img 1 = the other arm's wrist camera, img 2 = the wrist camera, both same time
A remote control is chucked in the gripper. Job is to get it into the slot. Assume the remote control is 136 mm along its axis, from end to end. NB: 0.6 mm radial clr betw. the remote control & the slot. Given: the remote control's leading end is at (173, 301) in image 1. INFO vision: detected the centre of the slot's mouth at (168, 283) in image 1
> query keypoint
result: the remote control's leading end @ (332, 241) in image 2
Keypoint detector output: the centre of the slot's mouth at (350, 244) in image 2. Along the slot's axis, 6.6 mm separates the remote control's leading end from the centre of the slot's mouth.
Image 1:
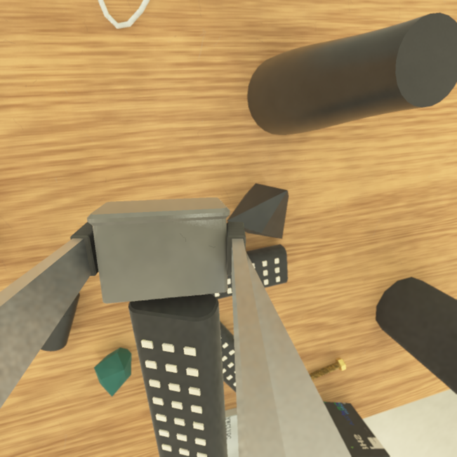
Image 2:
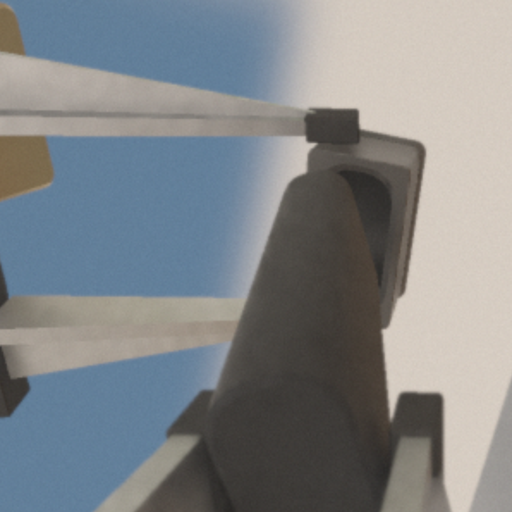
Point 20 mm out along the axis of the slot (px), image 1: (171, 323)
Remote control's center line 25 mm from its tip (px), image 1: (179, 344)
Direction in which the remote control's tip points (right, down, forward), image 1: [-0.03, -0.92, -0.40]
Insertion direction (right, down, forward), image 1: [-0.02, -0.97, -0.25]
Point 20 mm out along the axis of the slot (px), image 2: (338, 265)
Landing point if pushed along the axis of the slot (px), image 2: (336, 235)
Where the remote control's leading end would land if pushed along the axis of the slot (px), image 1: (172, 286)
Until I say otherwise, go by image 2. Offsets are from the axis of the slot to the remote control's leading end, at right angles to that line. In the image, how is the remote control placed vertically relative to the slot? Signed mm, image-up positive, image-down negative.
+2.6 mm
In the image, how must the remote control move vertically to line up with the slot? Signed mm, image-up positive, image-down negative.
-2.6 mm
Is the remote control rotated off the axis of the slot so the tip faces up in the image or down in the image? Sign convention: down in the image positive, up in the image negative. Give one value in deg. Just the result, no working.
1
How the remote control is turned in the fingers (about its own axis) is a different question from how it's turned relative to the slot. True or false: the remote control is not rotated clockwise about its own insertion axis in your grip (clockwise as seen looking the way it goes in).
True
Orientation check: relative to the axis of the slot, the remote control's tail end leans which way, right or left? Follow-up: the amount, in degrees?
Right, 9 deg
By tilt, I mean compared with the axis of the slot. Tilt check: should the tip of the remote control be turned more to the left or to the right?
right
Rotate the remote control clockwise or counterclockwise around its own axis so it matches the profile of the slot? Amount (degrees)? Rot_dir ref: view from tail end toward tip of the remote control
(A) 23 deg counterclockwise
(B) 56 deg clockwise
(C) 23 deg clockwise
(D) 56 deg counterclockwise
C
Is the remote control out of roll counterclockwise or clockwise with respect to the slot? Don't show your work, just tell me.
Counterclockwise
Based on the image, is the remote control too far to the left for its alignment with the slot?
Yes
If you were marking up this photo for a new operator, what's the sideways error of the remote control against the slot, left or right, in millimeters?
Left, 3.9 mm
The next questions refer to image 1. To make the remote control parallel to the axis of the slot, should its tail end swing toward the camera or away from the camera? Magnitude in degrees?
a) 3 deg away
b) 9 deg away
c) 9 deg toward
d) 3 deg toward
c
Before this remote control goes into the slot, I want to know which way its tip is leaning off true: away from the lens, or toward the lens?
Toward the lens
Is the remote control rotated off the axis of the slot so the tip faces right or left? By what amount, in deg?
Left, 3 deg
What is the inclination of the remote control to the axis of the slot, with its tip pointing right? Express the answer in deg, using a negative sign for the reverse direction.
-3
